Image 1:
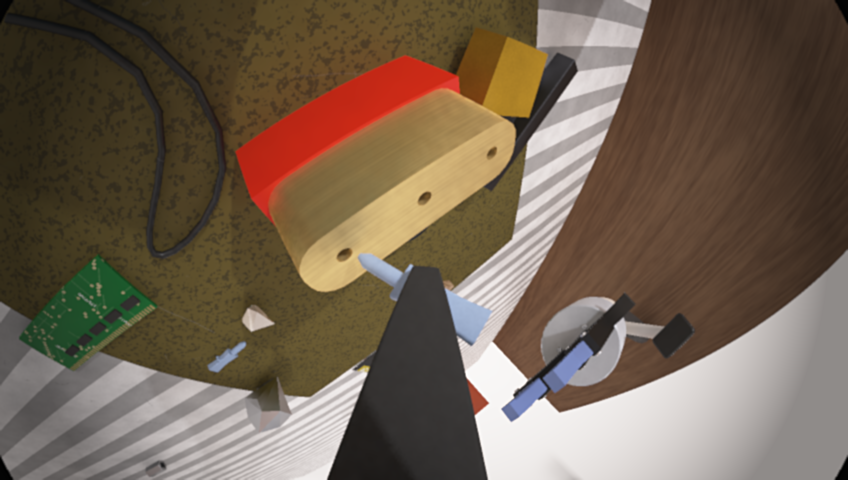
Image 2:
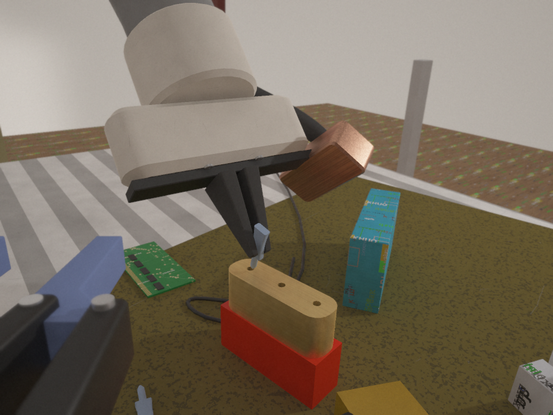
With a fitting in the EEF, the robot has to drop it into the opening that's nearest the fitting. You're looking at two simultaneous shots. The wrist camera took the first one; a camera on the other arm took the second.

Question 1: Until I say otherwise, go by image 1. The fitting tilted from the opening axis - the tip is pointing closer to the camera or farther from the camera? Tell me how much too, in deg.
9° closer
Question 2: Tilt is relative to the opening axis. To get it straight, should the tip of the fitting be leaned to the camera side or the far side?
Lean it 9° to the far side.
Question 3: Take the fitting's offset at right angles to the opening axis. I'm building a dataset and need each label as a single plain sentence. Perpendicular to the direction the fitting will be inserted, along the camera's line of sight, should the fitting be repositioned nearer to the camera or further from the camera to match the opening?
It should be repositioned nearer to the camera.
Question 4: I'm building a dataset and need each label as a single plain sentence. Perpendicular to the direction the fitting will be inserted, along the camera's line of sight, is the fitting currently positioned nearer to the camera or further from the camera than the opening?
It is positioned further from the camera.
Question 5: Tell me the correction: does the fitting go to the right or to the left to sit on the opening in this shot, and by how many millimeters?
To the left, 3.0 millimeters
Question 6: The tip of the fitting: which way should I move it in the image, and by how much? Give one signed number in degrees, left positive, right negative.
-20°
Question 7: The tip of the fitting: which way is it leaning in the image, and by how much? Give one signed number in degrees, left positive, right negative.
20°
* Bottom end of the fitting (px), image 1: (359, 256)
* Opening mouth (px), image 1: (344, 255)
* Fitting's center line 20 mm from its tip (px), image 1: (427, 297)
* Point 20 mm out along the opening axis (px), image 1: (388, 315)
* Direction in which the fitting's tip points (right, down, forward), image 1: [-0.85, -0.47, 0.25]
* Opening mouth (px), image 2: (250, 268)
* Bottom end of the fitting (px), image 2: (252, 267)
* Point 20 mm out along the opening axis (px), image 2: (250, 239)
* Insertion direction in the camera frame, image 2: [-0.03, 0.92, 0.40]
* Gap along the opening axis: 2.3 mm
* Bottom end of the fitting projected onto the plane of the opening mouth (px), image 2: (252, 270)
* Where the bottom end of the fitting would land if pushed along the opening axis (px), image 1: (355, 250)
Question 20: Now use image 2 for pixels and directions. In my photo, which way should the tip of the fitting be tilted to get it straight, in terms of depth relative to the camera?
Toward the camera
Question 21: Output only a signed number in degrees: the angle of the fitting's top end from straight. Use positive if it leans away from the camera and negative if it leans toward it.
-20
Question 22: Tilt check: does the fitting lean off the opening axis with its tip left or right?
Left
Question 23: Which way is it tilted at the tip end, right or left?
left
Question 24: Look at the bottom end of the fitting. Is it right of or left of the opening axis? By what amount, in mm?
1.5 mm right
